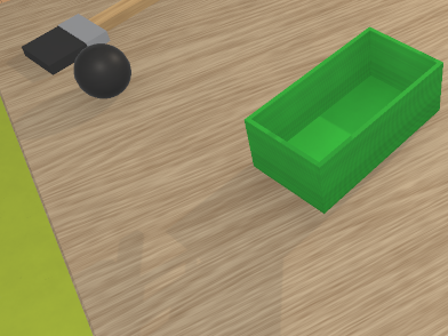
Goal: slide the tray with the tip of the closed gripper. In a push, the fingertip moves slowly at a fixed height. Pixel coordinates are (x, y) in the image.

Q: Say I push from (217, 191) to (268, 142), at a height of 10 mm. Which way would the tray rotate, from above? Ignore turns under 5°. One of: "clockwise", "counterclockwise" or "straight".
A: clockwise
